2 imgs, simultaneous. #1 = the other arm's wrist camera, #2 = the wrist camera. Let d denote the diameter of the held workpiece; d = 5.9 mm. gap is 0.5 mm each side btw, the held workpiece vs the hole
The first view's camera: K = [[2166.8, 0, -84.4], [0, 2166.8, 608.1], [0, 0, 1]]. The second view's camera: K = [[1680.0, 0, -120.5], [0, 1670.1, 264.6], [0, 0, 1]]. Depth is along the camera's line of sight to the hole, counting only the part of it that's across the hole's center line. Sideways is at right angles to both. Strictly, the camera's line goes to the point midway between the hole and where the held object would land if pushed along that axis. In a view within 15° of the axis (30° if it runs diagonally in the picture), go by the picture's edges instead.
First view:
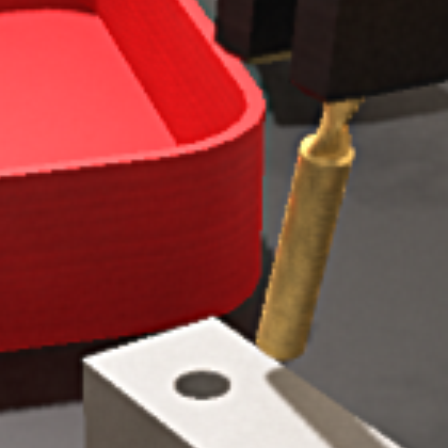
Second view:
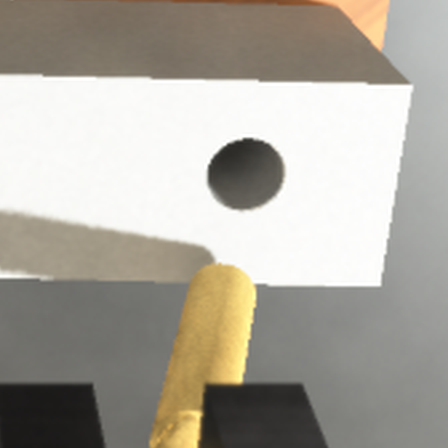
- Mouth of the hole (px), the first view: (202, 384)
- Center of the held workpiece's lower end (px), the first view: (280, 347)
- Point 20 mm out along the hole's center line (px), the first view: (204, 231)
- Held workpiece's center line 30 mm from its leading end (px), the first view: (329, 143)
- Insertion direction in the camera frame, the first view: [0.07, 0.81, 0.58]
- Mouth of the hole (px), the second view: (245, 175)
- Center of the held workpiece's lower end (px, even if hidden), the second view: (222, 290)
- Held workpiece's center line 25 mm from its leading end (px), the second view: (195, 420)
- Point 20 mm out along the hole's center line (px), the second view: (297, 268)
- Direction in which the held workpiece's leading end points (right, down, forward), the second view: [0.26, -0.38, 0.89]
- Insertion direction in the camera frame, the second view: [0.00, -0.41, 0.91]
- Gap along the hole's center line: 2.5 mm
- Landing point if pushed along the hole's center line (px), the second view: (217, 279)
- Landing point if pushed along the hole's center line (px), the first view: (279, 366)
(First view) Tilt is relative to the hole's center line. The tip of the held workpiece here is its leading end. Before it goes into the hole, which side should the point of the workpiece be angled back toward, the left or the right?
It should be angled back toward the right.
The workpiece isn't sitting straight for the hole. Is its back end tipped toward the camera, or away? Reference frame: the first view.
Toward
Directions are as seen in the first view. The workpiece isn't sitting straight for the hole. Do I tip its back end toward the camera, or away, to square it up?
Away
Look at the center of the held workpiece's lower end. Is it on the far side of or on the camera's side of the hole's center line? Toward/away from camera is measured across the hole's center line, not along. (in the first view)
Far side
